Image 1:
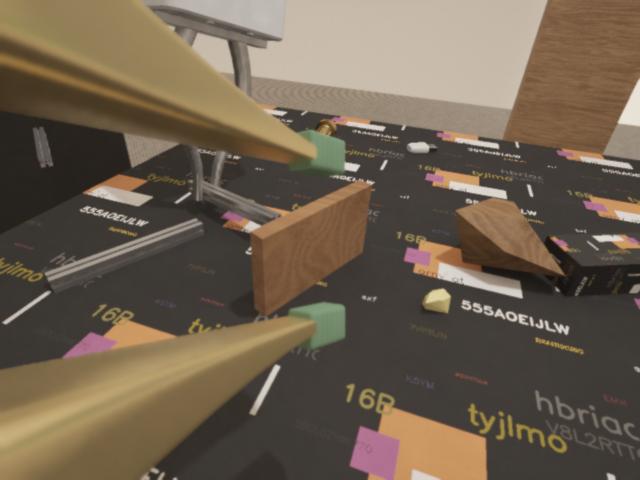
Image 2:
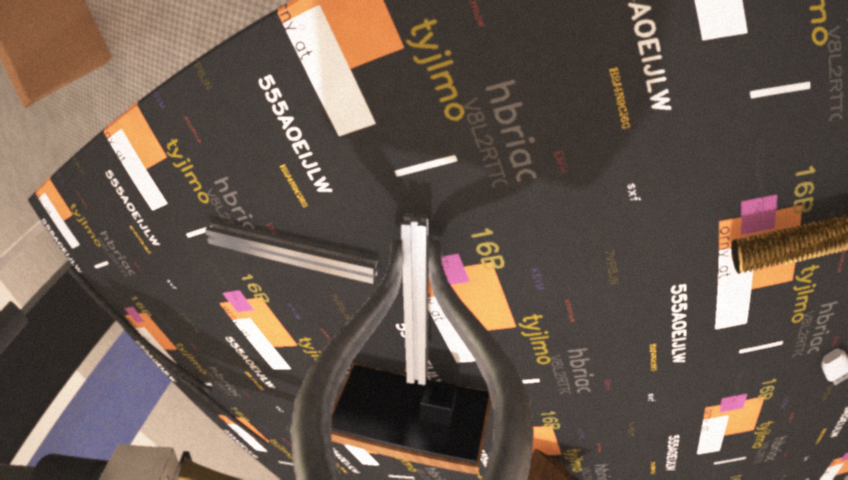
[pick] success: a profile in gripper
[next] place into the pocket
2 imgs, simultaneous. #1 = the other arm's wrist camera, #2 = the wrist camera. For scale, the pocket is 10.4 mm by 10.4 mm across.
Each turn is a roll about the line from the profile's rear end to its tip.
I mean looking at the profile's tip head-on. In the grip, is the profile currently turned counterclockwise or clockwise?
counterclockwise
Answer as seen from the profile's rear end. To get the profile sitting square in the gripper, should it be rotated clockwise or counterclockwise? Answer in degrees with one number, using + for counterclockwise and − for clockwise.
8.9
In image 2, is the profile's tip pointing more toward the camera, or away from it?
away
